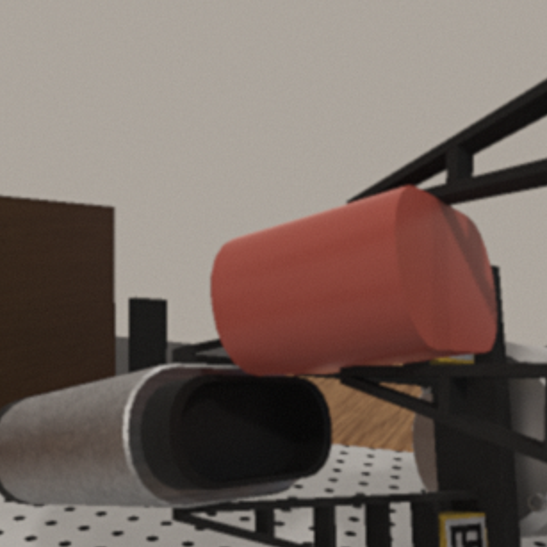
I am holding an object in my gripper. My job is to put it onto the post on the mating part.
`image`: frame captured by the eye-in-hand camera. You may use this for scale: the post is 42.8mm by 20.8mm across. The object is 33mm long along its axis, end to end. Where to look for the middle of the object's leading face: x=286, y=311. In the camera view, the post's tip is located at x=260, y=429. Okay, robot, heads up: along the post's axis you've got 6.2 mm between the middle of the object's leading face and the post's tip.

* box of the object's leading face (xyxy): [209, 239, 343, 375]
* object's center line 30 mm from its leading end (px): x=437, y=279
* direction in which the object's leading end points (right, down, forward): [-0.80, 0.12, 0.58]
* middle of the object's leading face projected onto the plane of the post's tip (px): x=264, y=317
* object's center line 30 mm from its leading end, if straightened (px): x=421, y=273
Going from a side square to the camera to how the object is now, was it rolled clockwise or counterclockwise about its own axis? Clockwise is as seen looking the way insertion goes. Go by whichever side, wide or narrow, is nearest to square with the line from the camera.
clockwise
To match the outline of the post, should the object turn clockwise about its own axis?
yes
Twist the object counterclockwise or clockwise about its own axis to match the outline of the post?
clockwise
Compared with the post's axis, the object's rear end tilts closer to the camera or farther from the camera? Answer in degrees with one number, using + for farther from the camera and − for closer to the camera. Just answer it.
+11
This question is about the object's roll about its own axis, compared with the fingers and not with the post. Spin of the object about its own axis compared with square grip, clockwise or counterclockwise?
counterclockwise
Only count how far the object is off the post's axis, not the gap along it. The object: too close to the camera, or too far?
Too far
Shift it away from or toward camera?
Toward
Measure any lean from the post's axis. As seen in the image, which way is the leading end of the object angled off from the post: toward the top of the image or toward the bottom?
top
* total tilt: 11°
